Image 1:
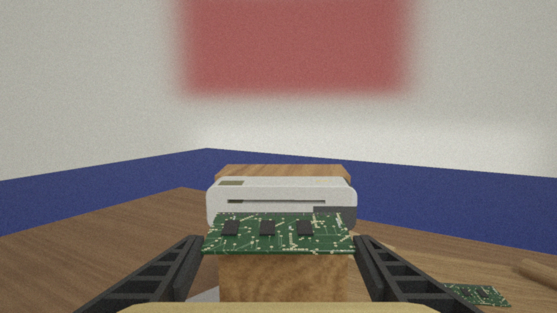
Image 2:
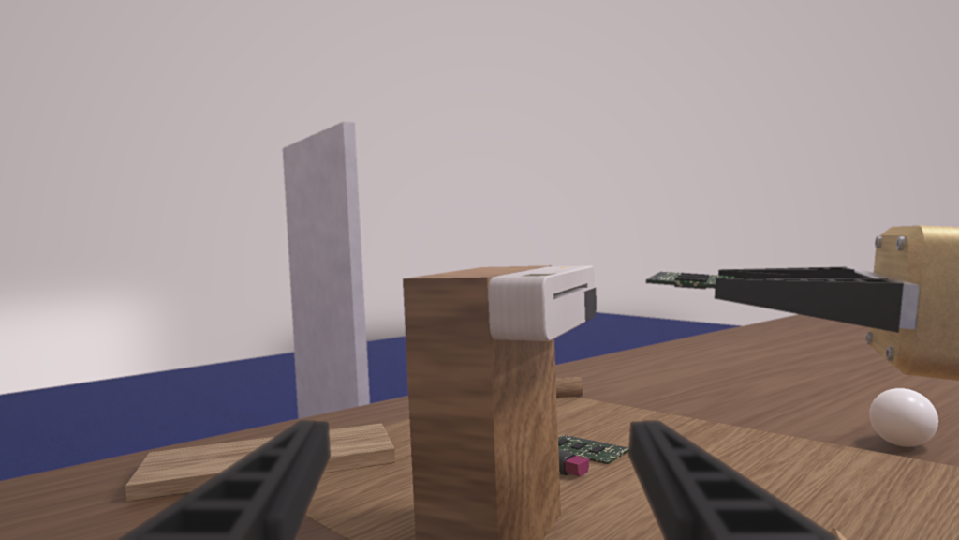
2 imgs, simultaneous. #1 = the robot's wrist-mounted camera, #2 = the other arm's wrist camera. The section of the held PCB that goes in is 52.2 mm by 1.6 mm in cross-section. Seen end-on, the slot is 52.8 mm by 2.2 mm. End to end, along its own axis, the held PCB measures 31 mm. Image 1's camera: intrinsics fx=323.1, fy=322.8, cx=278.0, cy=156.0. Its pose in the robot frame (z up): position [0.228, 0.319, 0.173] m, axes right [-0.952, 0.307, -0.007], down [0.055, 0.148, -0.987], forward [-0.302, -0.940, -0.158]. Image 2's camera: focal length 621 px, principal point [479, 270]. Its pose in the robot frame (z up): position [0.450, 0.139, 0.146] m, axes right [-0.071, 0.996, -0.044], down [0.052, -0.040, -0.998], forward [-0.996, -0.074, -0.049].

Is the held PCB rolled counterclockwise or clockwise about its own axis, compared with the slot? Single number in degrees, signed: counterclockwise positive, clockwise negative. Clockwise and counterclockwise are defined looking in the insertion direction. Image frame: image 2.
-1

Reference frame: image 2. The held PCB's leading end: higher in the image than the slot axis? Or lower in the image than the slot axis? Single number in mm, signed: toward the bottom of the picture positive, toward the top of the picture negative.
-5.5

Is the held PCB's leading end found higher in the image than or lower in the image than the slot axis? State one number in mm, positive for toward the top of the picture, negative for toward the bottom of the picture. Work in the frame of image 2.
5.5

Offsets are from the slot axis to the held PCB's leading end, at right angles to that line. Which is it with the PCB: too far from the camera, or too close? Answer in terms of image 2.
Too far from the camera, 2.4 mm.

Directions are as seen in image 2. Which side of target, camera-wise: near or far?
Far.

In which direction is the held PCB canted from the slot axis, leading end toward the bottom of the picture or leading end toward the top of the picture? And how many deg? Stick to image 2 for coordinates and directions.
5 degrees up

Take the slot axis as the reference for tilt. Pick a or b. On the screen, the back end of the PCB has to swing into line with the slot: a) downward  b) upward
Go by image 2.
b

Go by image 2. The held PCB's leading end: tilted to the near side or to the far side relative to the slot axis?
near side

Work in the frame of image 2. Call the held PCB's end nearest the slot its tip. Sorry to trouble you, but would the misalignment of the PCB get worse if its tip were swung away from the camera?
No
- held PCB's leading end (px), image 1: [278, 213]
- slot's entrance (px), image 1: [276, 201]
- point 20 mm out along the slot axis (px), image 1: [273, 214]
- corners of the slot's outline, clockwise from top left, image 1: [227, 199], [325, 200], [325, 204], [227, 203]
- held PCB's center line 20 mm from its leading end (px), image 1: [278, 236]
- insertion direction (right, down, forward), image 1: [0.04, -0.16, 0.99]
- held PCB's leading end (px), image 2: [653, 276]
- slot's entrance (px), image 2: [572, 290]
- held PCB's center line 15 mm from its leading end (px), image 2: [691, 279]
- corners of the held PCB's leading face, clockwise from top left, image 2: [645, 279], [660, 271], [659, 274], [645, 283]
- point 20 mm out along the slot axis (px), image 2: [618, 290]
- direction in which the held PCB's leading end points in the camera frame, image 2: [-0.93, -0.07, 0.37]
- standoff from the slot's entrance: 34.3 mm
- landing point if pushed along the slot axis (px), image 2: [573, 277]
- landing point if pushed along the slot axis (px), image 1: [281, 192]
